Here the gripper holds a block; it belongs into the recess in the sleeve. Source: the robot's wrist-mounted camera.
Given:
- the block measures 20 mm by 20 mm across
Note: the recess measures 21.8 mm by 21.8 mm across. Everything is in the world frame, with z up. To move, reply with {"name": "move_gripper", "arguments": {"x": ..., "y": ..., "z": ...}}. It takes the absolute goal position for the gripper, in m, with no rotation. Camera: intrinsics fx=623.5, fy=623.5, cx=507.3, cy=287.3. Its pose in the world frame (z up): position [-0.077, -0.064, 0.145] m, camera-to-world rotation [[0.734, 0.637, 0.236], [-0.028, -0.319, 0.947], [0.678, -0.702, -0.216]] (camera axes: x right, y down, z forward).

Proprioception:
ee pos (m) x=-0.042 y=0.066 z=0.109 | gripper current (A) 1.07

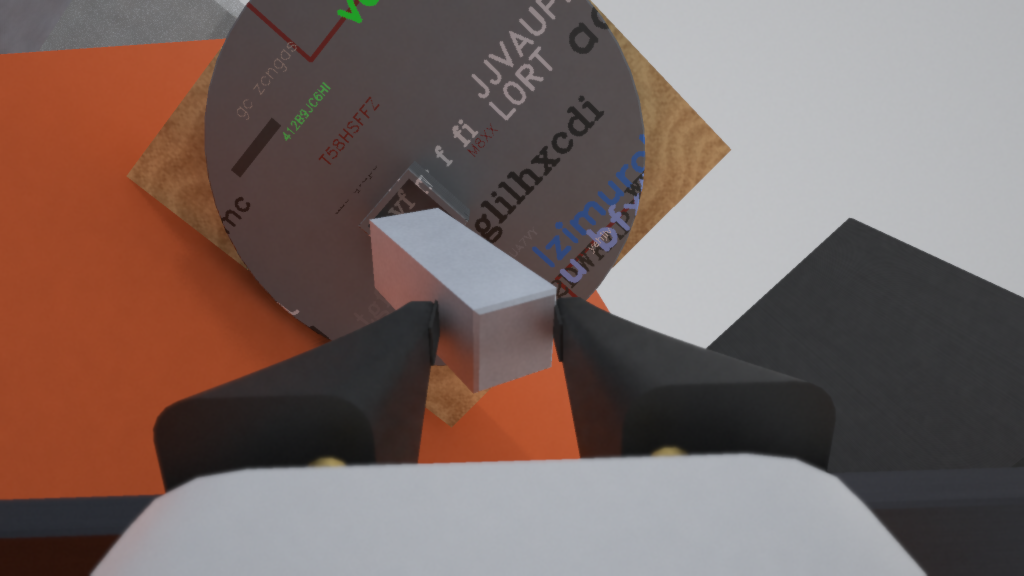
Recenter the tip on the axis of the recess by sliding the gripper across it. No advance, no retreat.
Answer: {"name": "move_gripper", "arguments": {"x": -0.042, "y": 0.066, "z": 0.106}}

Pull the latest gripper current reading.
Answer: 1.07 A

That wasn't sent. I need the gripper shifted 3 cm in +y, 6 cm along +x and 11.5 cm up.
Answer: {"name": "move_gripper", "arguments": {"x": 0.018, "y": 0.096, "z": 0.224}}
